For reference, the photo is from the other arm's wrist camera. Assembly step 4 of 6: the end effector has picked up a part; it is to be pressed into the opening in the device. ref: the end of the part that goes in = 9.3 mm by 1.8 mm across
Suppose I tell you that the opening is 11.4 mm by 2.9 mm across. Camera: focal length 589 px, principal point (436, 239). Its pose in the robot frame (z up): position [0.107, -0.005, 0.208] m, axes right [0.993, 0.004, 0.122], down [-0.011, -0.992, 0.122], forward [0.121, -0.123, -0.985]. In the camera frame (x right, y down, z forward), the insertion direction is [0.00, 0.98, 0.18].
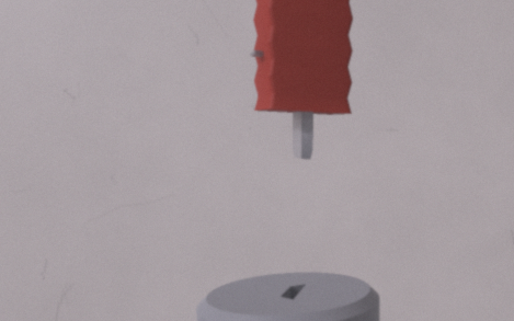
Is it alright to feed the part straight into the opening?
Not yet. Swing the part's rear end 2° to the left, pivoting on its tip. Turn it 26° clockwise, as seen from its rear end. Move the part 0.0028 m to the left and 0.0028 m further from the camera. Then slide it straight in.

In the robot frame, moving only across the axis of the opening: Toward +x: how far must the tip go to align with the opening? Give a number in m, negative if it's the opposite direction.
-0.0031

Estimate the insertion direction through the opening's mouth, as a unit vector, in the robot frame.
[0.01, -1.00, -0.06]

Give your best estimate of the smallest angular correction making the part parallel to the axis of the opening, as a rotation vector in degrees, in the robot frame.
[0, 0, 2]

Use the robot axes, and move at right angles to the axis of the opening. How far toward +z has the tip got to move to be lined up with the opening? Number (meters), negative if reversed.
-0.0025

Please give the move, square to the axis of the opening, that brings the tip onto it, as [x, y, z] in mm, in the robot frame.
[-3.1, 0.1, -2.5]

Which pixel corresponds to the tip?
(301, 158)

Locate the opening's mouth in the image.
(292, 291)

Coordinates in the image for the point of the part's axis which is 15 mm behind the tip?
(301, 74)

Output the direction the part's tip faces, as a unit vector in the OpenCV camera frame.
[-0.04, 0.98, 0.17]

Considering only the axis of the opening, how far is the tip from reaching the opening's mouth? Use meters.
0.0260 m

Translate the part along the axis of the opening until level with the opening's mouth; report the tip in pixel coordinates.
(307, 294)

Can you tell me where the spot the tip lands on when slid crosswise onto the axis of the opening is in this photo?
(286, 157)

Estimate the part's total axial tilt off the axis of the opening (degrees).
2°
